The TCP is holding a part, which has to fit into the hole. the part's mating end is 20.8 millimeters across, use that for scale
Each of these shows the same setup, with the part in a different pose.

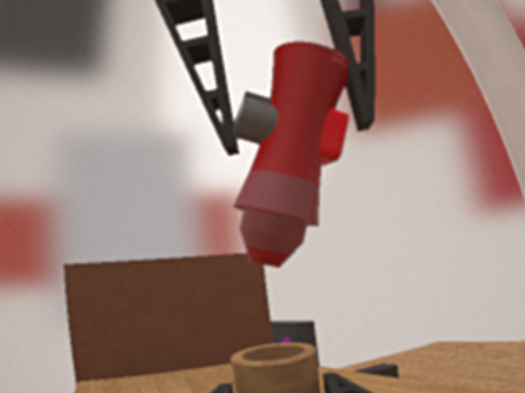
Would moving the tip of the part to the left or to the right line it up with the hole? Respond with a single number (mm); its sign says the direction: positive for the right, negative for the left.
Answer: -0.5

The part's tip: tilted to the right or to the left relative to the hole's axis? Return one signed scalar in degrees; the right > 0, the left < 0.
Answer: -19

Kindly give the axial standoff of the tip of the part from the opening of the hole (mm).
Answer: 29.5 mm

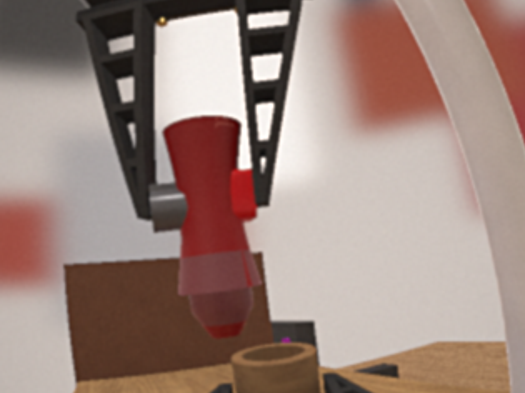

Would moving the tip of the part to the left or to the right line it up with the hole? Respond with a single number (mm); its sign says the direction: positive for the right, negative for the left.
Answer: 14.7

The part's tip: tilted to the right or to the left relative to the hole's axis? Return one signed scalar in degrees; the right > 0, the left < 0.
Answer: 1

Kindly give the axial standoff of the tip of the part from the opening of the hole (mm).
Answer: 7.4 mm

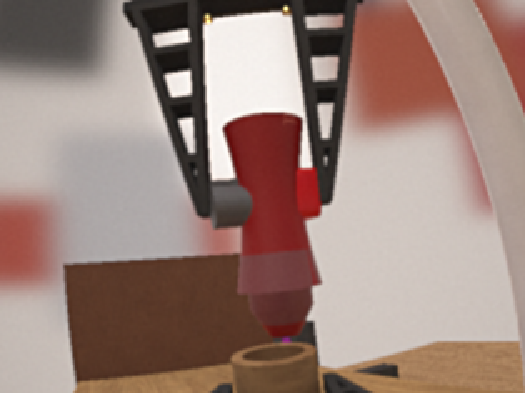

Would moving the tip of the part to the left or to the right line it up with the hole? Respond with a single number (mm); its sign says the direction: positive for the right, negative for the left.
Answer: -4.6

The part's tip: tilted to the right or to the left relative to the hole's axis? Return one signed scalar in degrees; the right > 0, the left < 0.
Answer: 0

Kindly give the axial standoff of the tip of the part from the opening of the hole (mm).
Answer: 5.8 mm

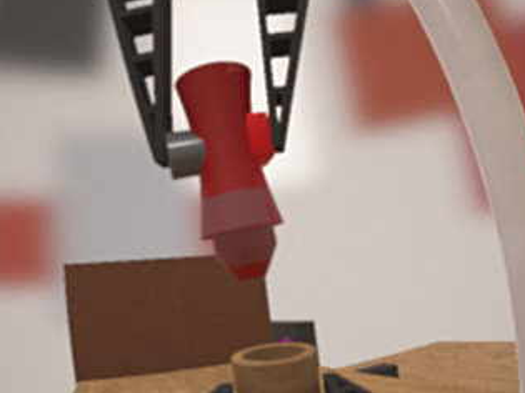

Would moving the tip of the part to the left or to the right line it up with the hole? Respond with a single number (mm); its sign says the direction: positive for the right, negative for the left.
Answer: 4.0

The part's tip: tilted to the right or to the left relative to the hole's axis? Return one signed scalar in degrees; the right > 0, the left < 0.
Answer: 6

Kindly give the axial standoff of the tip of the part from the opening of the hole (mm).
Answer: 25.5 mm

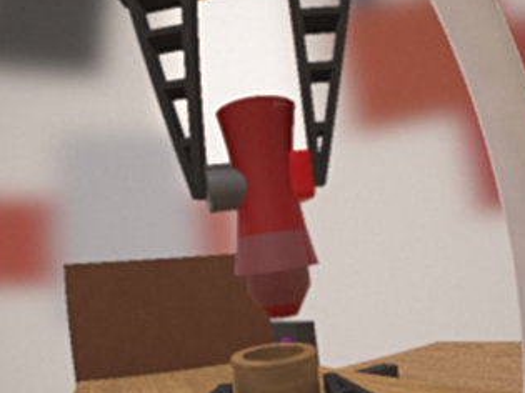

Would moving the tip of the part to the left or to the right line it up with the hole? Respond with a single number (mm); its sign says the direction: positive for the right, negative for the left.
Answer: -4.8

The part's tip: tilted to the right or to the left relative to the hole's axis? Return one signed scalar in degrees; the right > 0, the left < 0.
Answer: 2

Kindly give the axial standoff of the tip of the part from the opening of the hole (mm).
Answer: 11.8 mm

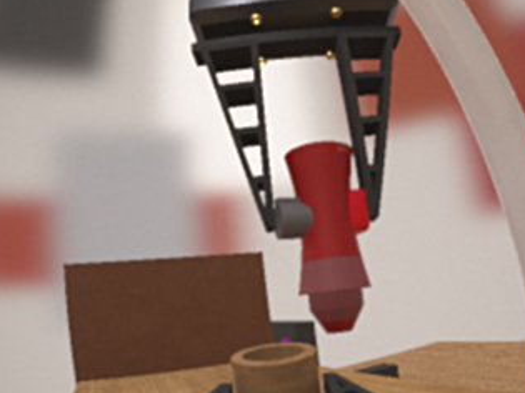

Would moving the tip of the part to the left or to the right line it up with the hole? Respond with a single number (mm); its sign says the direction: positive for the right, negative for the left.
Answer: -23.9

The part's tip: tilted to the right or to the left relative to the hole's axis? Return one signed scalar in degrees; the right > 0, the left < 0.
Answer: 0

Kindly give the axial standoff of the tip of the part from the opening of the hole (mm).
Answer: 0.8 mm

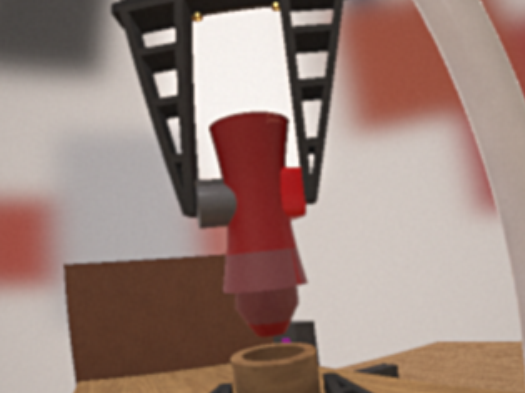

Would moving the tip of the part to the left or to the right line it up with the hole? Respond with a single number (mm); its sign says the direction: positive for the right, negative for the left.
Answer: 0.0

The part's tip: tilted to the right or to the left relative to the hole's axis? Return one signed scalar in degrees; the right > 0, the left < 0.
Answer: 0

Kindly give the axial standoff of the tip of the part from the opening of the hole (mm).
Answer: 6.5 mm

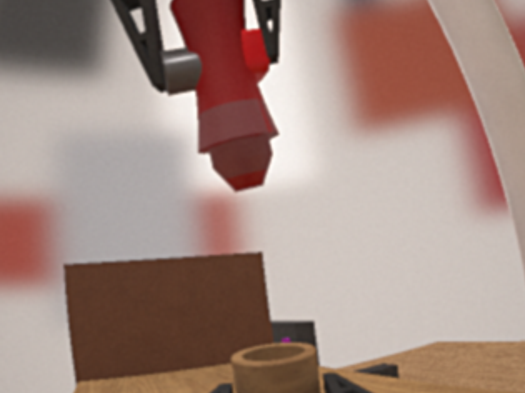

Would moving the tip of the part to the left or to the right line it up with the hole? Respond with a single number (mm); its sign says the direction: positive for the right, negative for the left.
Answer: 1.9

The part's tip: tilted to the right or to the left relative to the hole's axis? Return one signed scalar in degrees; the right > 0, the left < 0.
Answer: 7

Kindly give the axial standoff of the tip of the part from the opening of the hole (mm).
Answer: 54.7 mm
